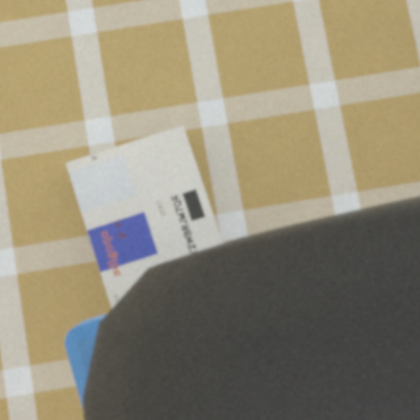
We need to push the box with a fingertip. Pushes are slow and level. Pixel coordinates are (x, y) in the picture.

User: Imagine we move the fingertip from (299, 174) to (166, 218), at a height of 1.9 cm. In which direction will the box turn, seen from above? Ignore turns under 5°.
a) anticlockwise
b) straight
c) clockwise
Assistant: b
